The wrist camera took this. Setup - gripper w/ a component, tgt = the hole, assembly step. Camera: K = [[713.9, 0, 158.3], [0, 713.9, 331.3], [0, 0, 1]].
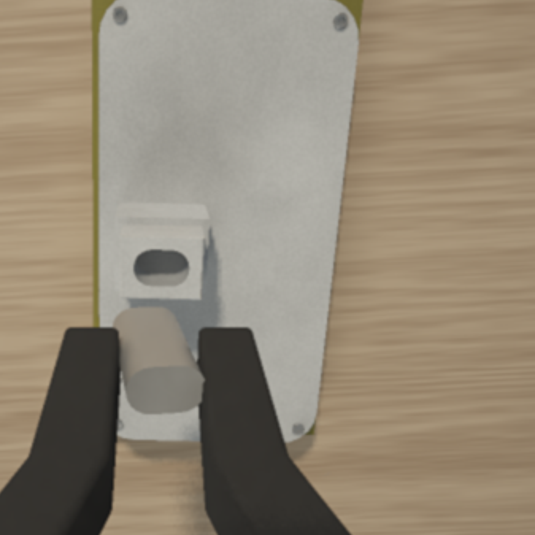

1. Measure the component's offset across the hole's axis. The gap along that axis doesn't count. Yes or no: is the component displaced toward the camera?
No
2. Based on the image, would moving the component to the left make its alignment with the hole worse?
Yes
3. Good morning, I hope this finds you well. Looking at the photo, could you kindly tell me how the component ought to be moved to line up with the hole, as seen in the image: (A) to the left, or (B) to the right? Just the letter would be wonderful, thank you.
B
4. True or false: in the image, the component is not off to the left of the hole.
False
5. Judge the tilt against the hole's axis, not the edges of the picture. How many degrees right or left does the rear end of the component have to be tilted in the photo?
8° left.
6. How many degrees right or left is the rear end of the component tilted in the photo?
8° right.
